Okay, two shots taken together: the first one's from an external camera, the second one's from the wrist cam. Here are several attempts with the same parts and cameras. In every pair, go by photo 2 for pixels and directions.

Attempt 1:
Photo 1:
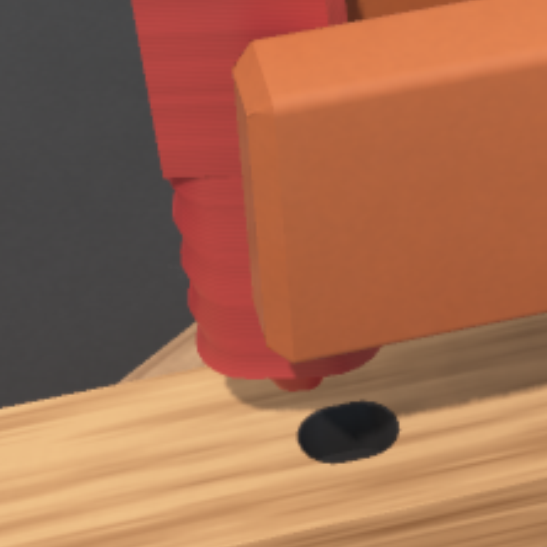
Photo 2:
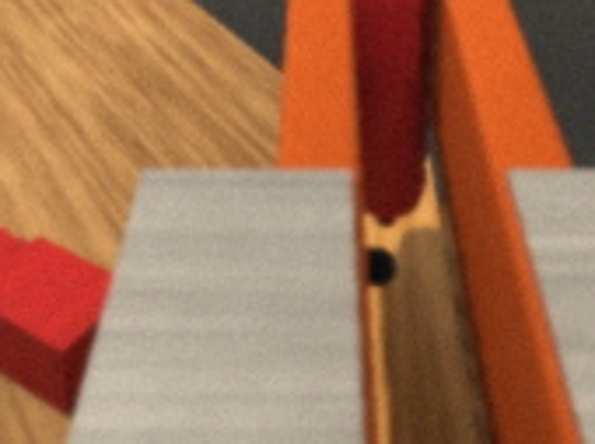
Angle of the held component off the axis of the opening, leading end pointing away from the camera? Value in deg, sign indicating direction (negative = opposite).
-2

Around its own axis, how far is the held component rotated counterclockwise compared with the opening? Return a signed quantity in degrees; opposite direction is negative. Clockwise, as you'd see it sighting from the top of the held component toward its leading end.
-17

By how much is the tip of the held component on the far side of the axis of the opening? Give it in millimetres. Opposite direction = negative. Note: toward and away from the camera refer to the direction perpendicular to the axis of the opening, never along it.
3.2

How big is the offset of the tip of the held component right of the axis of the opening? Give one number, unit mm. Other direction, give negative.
1.6
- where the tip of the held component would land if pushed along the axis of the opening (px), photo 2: (386, 249)

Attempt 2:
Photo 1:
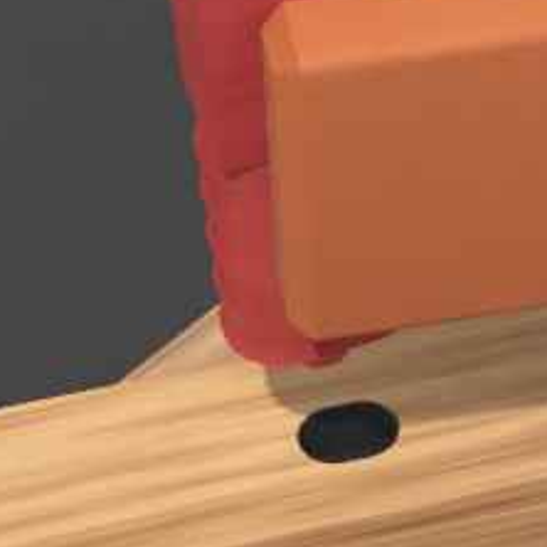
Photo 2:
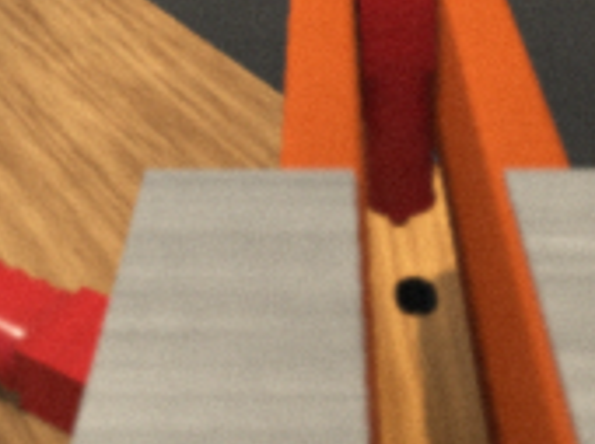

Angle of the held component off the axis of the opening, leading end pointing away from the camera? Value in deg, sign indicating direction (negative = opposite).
-1

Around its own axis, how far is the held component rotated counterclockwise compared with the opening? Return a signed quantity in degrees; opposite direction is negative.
4

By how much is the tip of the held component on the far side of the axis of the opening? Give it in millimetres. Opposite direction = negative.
1.5

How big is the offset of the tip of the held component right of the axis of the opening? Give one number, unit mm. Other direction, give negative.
-2.3
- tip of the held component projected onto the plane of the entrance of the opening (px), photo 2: (398, 287)

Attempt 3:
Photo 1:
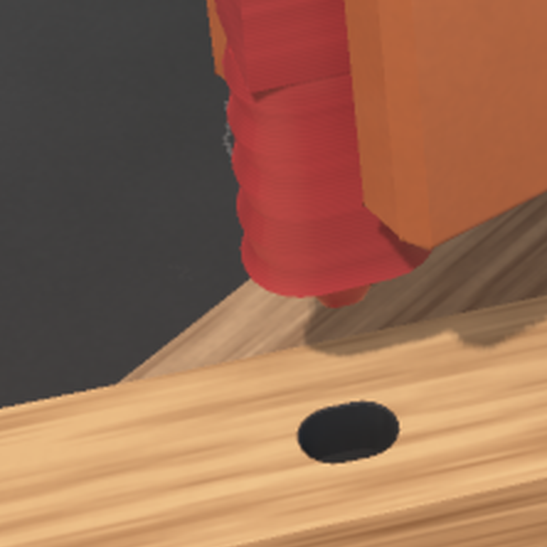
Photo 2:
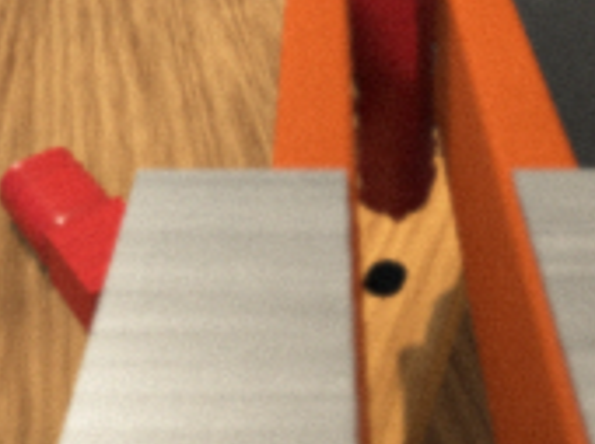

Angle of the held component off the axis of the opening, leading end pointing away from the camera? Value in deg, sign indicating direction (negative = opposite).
0

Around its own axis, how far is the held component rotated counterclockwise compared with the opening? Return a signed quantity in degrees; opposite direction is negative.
2

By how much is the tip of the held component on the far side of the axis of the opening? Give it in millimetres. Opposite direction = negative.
-1.6

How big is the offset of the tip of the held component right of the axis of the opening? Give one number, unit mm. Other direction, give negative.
2.3
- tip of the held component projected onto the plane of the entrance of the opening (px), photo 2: (402, 286)

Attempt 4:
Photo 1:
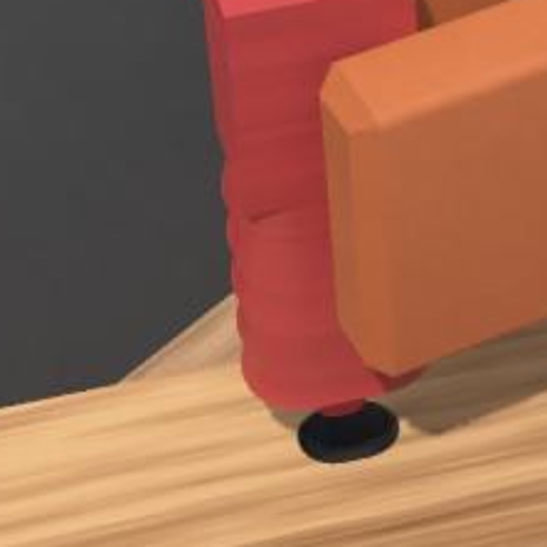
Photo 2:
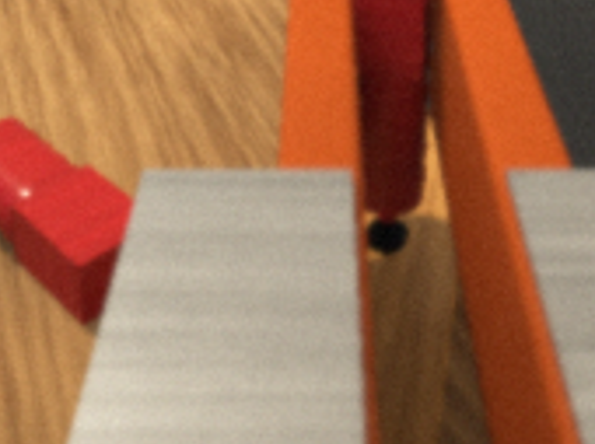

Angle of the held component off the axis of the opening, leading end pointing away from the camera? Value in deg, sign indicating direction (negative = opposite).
0

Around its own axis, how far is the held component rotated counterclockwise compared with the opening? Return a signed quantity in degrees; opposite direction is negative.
0

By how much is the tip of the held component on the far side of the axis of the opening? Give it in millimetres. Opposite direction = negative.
0.4

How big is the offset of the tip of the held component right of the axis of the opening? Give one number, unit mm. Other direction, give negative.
0.2
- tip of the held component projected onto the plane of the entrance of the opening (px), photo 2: (388, 233)

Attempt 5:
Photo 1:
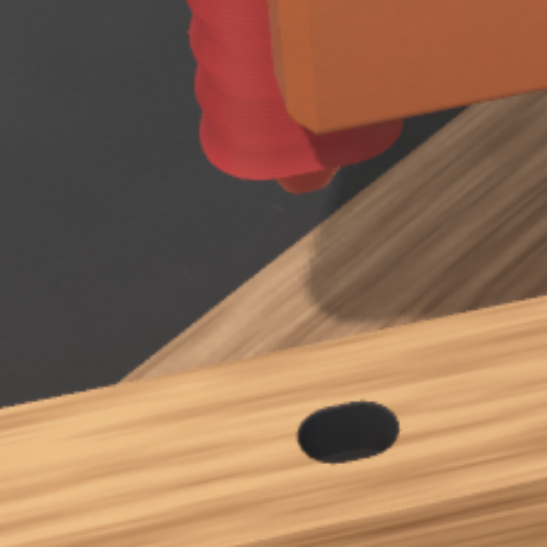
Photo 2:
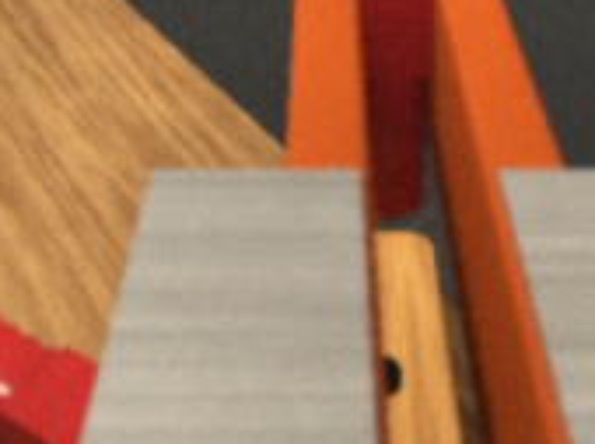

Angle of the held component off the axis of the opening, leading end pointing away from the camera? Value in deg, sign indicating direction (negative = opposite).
0

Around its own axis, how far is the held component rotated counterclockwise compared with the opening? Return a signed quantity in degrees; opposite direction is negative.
0

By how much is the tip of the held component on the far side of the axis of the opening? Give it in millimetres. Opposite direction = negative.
1.5

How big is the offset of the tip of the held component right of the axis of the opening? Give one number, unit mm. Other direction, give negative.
0.3
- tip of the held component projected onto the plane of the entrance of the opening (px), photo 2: (384, 366)
